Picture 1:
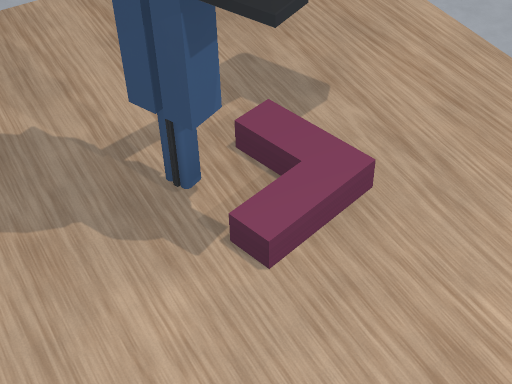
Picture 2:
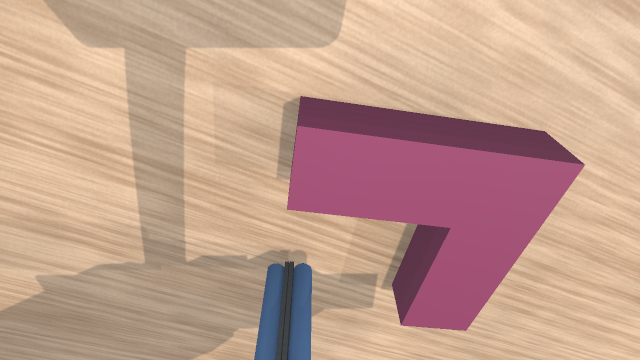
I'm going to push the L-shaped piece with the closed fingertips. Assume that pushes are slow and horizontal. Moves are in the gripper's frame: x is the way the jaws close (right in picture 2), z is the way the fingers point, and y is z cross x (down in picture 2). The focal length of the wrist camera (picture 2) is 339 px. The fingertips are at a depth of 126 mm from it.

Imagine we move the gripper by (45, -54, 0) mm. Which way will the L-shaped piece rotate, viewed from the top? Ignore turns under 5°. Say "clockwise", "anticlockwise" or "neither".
clockwise

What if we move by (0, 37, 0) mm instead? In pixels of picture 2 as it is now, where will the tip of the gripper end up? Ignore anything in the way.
(294, 328)

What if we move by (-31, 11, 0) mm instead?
(211, 291)
